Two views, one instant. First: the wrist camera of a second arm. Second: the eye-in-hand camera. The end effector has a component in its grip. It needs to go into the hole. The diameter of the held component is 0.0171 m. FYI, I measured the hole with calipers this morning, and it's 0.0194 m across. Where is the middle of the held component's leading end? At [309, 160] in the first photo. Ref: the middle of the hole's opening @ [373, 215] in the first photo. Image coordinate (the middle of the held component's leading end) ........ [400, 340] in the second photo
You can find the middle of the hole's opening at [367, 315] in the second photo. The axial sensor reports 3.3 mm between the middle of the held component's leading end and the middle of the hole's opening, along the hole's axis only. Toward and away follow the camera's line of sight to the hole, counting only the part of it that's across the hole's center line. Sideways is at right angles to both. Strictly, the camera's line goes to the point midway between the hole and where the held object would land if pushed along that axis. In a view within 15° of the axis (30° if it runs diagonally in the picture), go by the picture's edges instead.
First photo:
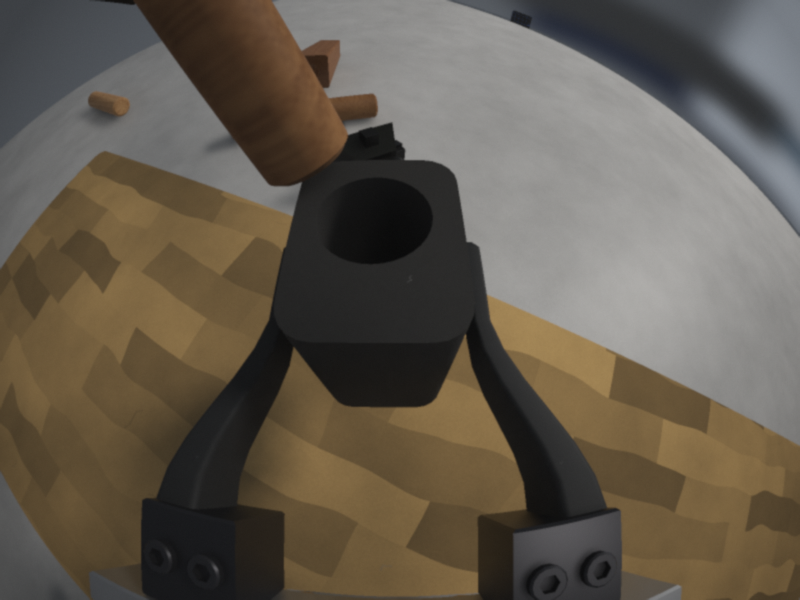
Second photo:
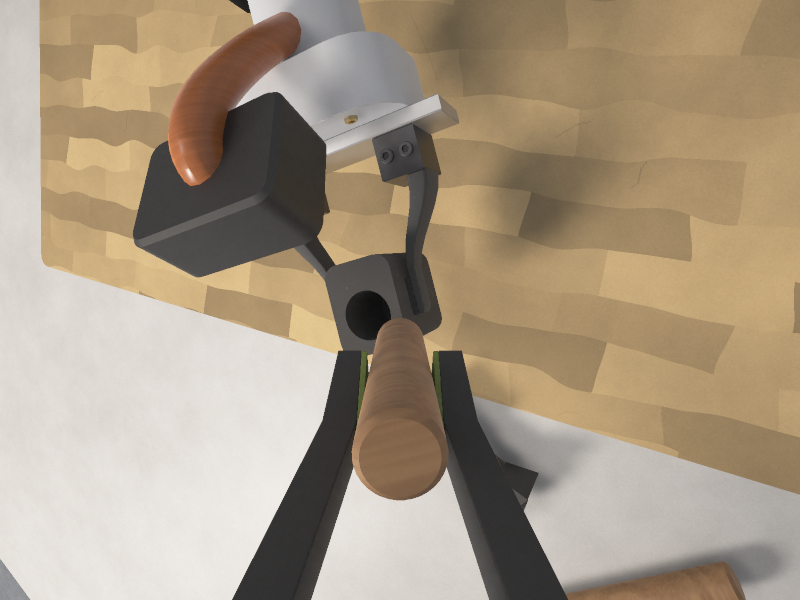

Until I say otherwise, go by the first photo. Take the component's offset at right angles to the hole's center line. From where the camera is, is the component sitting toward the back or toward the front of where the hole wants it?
back
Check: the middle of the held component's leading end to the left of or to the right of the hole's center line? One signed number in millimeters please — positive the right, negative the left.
-9
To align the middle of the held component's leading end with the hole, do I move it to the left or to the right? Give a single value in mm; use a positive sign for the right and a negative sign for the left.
9
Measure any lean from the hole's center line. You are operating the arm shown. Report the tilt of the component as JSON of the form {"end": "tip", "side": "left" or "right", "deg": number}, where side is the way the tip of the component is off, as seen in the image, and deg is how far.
{"end": "tip", "side": "right", "deg": 19.0}
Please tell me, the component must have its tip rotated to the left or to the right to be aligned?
To the left.
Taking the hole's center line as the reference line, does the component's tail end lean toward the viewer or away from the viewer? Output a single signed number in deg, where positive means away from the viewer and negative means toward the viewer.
11.7
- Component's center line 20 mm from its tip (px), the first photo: [250, 70]
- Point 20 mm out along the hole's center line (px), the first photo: [365, 109]
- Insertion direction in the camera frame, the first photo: [0.00, 0.48, 0.88]
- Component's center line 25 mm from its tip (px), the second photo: [400, 356]
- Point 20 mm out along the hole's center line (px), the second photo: [342, 323]
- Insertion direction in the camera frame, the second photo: [0.38, -0.10, 0.92]
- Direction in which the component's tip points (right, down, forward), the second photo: [0.00, -0.12, 0.99]
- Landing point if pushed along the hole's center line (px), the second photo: [403, 338]
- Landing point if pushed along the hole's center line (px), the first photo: [312, 173]
